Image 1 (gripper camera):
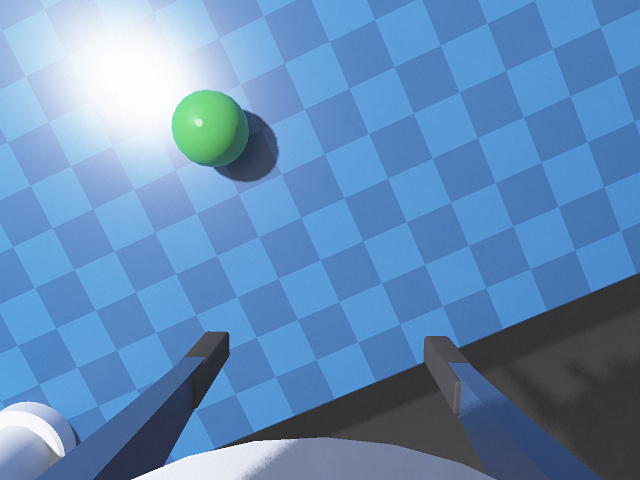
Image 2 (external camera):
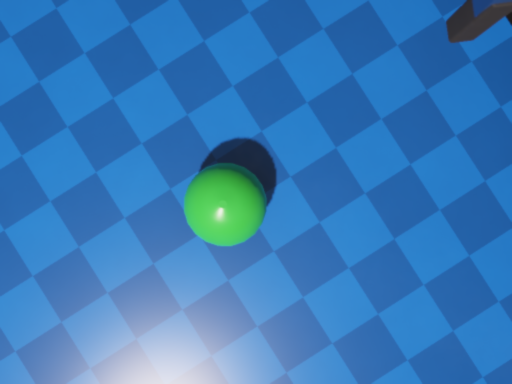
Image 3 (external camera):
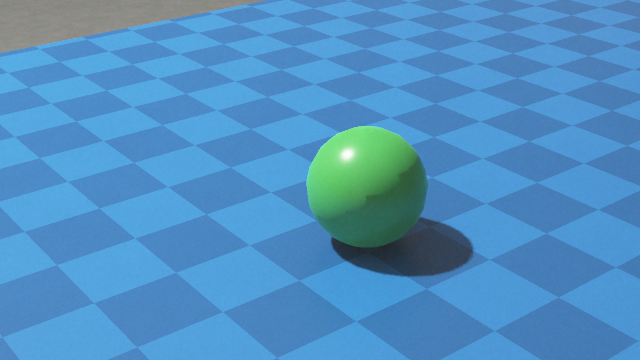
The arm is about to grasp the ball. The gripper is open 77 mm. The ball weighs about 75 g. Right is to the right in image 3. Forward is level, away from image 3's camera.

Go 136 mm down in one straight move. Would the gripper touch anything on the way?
No
